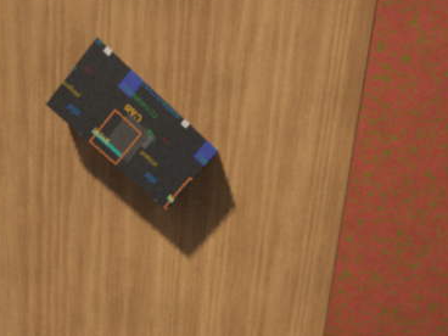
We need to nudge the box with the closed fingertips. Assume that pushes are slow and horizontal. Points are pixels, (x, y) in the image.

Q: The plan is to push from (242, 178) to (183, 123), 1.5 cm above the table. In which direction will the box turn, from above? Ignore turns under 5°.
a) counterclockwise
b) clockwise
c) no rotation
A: a
